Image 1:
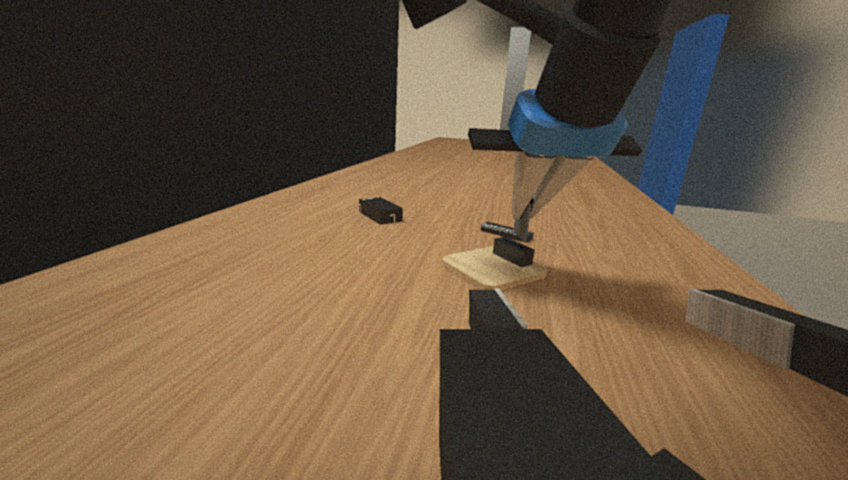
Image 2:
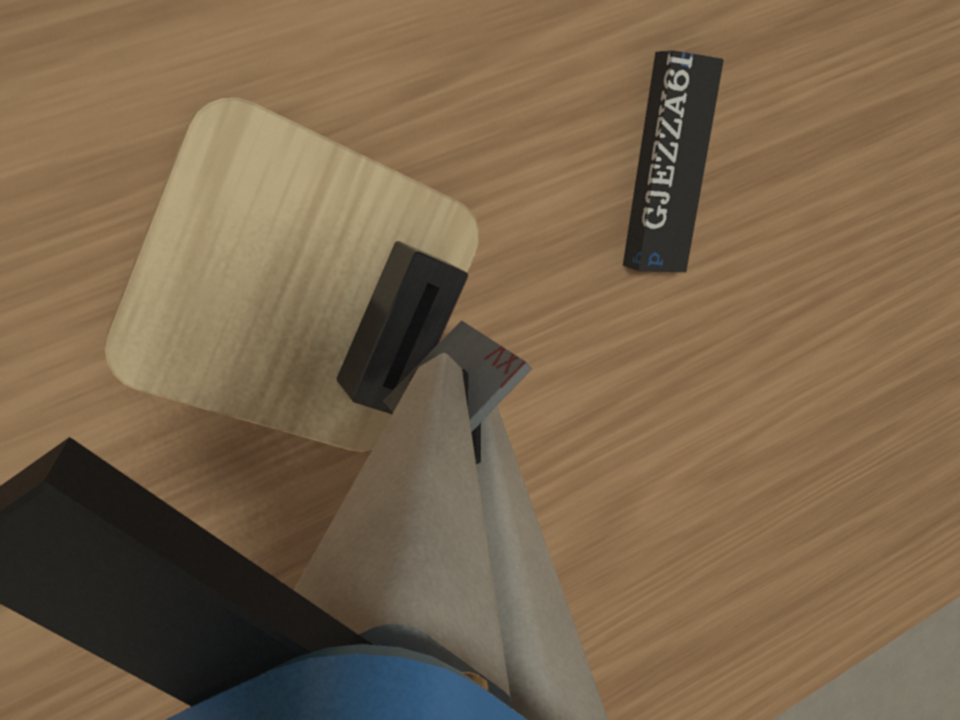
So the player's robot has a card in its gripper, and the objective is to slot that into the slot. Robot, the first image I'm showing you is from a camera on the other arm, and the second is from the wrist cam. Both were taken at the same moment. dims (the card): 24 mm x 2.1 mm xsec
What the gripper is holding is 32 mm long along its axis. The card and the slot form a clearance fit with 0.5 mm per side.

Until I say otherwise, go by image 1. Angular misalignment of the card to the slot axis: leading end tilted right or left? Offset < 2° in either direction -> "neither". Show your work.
Leading end at (519, 237)
10 mm back along its center line: (521, 225)
If it were straight, that would be at (521, 225)
The difference has a component of 0.3 px left
At about 1.22 px/mm, that's 0.3 / 1.22 = 0.2 mm
Its rear end leans asin(0.2 / 10) = 1° that way, so its leading end points right
Final answer: neither

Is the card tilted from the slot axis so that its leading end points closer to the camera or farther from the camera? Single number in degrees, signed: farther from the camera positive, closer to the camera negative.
1

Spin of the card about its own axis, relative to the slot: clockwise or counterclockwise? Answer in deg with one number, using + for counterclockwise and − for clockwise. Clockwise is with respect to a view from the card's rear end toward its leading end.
-23

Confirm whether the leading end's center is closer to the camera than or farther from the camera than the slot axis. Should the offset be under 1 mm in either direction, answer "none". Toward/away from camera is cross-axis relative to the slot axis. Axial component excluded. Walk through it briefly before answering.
Image 1: leading end at (519, 237), slot at (513, 243)
Image 2: leading end at (425, 363), slot at (410, 337)
Let g be the gap along the axis, d the offset away from image 1's camera, and s the offset to the right in image 1
s ≈ 4.0 mm
In image 1 it looks 6.4 mm out along the axis: 0.95 g + 0.33 d = 6.4
In image 2 it looks 2.2 mm across the axis (down is positive): -0.87 d + 0.5 s = 2.2
Solving: g = 6.8 mm, d = -0.2 mm
Final answer: none

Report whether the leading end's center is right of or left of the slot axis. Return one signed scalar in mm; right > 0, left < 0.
4.0

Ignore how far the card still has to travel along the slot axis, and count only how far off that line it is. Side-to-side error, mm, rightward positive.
4.0 mm
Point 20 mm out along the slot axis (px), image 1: (517, 221)
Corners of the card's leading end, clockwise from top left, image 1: (513, 232), (515, 232), (526, 241), (524, 241)
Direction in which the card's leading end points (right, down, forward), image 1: [-0.03, 0.94, 0.35]
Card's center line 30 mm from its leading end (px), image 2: (479, 409)
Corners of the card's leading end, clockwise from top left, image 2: (461, 319), (467, 326), (389, 406), (382, 400)
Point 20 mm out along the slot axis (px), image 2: (443, 364)
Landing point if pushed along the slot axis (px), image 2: (414, 353)
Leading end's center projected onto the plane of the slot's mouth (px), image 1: (518, 244)

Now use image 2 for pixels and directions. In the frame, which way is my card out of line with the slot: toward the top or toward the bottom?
bottom

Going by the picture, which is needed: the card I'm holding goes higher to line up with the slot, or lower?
higher

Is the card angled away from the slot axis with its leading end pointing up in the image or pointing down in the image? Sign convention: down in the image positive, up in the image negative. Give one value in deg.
1
